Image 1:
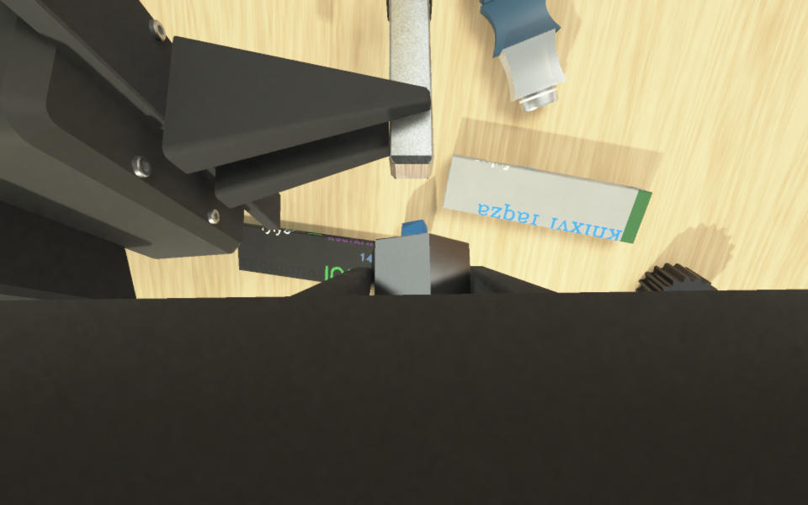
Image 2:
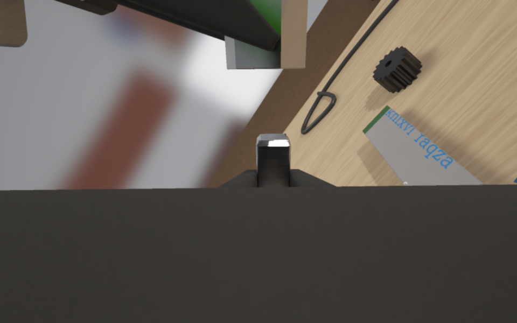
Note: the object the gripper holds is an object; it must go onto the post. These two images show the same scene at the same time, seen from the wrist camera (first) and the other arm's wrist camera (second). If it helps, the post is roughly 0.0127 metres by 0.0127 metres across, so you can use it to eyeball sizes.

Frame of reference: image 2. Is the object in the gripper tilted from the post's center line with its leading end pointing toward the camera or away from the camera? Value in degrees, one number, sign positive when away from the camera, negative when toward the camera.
0
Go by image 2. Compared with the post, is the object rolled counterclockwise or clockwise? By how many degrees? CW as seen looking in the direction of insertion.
clockwise, 10°
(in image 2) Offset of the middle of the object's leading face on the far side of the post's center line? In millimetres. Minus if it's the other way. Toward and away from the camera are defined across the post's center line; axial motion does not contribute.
1
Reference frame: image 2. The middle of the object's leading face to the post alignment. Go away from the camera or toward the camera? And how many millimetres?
toward, 1 mm
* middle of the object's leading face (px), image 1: (418, 248)
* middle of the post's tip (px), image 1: (411, 171)
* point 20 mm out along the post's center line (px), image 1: (412, 237)
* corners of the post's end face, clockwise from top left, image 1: (392, 163), (430, 162), (428, 179), (394, 179)
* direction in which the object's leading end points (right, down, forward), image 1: [-0.02, -0.97, 0.25]
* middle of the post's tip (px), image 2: (273, 136)
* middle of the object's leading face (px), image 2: (264, 69)
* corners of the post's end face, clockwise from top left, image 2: (259, 133), (285, 133), (288, 140), (258, 140)
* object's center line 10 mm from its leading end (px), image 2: (264, 37)
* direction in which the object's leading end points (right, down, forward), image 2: [0.01, 0.93, 0.36]
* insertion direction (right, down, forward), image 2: [0.01, 0.93, 0.36]
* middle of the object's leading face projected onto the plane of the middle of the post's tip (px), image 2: (265, 135)
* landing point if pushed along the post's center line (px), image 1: (416, 167)
